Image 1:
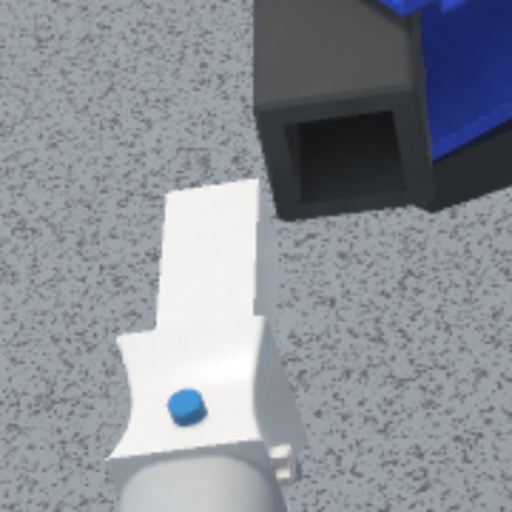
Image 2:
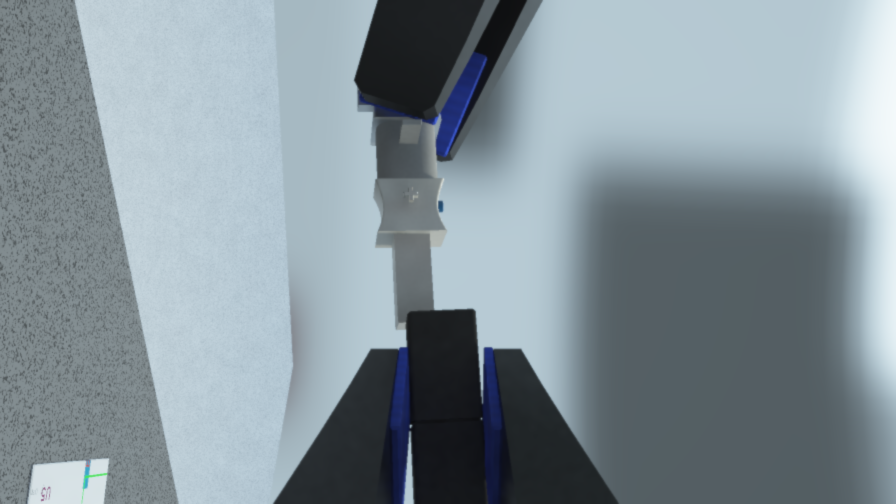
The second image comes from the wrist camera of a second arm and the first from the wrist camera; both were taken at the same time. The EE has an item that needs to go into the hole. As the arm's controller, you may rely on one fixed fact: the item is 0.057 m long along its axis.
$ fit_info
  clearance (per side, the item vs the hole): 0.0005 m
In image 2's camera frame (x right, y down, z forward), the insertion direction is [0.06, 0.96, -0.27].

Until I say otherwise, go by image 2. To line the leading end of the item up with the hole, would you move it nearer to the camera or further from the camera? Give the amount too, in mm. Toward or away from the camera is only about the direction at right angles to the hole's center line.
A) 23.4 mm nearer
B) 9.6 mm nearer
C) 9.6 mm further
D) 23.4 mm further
B

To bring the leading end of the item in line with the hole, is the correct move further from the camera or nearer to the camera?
Nearer
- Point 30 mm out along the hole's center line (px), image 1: (358, 471)
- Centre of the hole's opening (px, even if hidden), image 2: (439, 316)
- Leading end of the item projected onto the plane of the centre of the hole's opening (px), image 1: (223, 214)
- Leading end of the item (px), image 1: (223, 217)
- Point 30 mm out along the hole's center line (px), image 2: (430, 162)

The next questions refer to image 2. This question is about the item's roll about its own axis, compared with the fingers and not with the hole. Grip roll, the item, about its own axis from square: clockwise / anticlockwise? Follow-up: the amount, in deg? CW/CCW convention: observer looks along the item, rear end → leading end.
15° anticlockwise
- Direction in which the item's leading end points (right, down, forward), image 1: [0.05, -0.70, 0.71]
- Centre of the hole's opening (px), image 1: (345, 158)
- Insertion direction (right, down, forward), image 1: [0.02, -0.69, 0.72]
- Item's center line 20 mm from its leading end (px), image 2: (409, 228)
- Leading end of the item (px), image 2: (414, 326)

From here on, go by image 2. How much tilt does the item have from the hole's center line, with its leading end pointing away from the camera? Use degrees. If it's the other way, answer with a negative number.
-1
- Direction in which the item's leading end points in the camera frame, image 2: [0.06, 0.95, -0.29]
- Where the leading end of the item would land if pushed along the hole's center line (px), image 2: (414, 327)
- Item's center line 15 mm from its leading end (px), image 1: (216, 363)
